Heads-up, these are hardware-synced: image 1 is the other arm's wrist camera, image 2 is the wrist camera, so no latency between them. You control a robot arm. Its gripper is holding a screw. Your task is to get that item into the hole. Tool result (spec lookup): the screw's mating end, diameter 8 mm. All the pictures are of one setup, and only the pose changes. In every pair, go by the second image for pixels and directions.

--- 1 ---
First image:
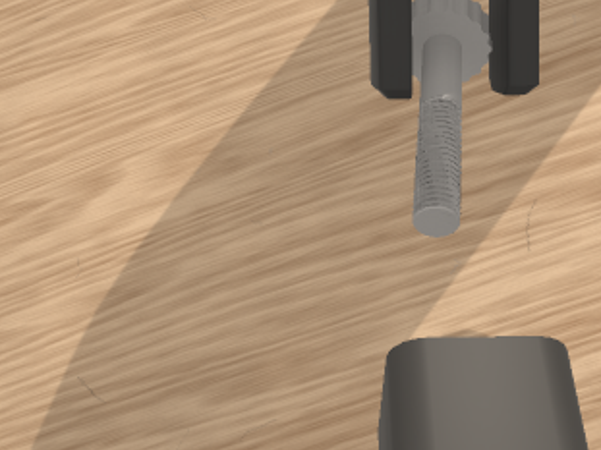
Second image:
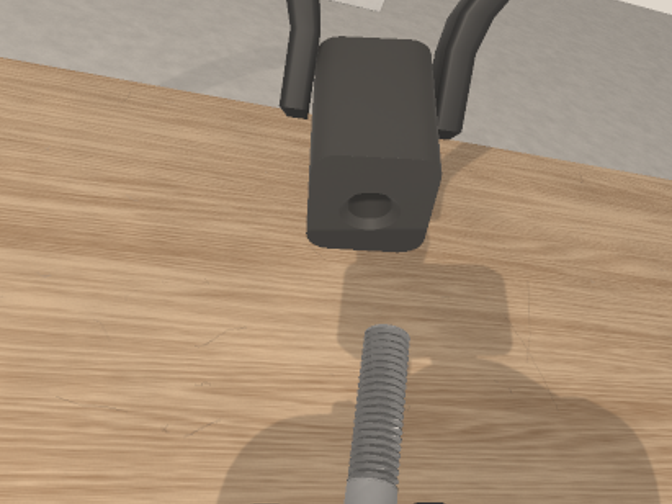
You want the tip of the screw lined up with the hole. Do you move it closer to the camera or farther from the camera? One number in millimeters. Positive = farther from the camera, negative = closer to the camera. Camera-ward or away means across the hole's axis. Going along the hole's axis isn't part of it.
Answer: 4
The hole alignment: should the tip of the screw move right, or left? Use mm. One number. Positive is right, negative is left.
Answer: -3
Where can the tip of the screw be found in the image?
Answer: (387, 334)
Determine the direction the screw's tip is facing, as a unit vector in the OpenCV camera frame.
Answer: [0.18, -0.78, 0.60]
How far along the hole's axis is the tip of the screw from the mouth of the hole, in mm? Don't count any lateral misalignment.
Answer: 29 mm

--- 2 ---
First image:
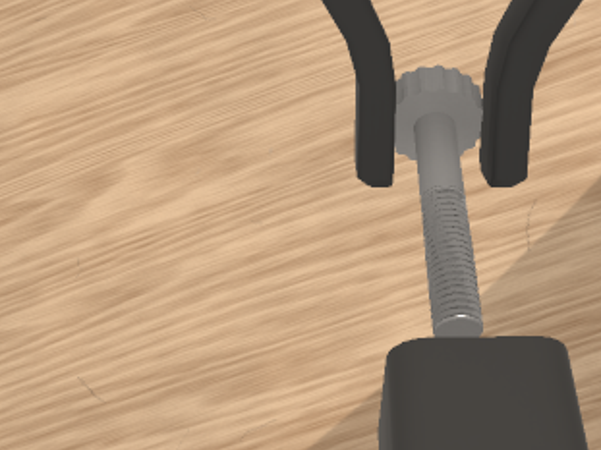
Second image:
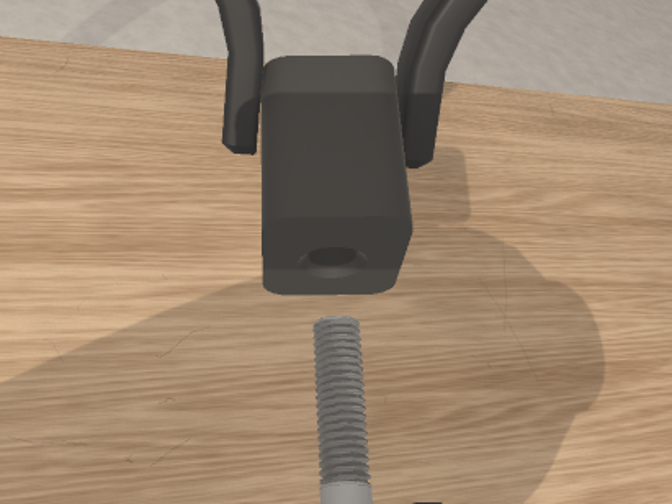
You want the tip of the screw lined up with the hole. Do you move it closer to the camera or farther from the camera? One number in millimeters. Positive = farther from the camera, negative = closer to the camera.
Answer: 0
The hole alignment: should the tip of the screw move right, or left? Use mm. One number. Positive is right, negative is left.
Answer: 0
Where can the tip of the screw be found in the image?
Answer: (336, 323)
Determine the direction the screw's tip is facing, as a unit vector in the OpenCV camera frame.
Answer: [-0.01, -0.86, 0.51]
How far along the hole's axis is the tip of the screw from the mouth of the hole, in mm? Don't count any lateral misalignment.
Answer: 11 mm

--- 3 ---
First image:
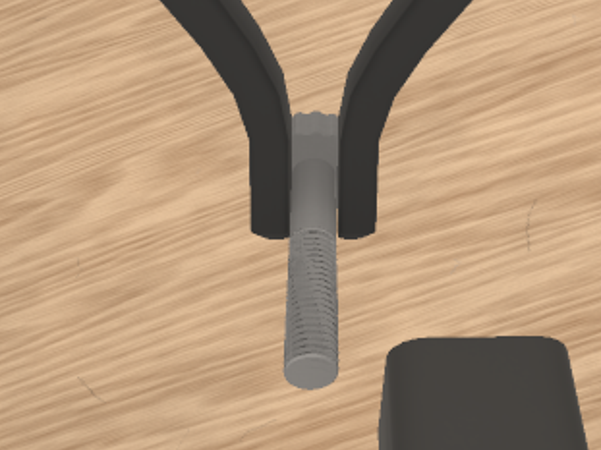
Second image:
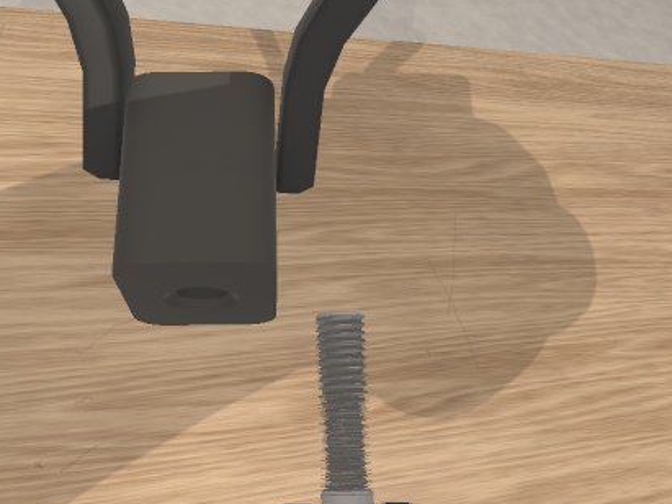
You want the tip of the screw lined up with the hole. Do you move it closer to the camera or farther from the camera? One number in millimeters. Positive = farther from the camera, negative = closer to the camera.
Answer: 2
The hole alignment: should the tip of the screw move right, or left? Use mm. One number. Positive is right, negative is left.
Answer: -22
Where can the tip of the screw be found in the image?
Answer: (339, 315)
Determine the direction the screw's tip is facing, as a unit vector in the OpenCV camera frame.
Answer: [-0.01, -0.95, 0.30]
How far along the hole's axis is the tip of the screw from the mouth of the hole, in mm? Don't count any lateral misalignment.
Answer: 3 mm
